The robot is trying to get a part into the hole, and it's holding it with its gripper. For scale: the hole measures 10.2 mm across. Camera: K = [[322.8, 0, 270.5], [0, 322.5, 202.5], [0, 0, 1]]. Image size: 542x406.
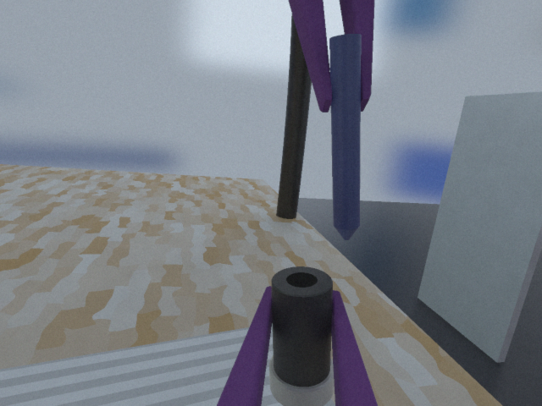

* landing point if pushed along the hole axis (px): [345, 252]
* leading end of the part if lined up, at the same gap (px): [301, 263]
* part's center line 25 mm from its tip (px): [346, 175]
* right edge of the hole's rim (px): [317, 280]

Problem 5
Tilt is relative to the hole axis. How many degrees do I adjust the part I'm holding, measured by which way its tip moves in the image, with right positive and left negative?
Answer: -2.6°

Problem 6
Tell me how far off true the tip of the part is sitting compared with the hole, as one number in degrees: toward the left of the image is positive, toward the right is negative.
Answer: -2.6°
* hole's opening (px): [301, 279]
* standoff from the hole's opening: 5.6 mm

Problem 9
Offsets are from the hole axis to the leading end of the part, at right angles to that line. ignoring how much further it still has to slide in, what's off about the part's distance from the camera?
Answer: it's too far

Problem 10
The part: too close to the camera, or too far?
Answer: Too far
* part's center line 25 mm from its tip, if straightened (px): [349, 174]
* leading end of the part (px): [346, 239]

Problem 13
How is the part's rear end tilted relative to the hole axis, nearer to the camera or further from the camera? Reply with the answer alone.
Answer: nearer

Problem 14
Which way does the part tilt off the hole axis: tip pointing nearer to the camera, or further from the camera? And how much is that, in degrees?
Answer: 2.8° further
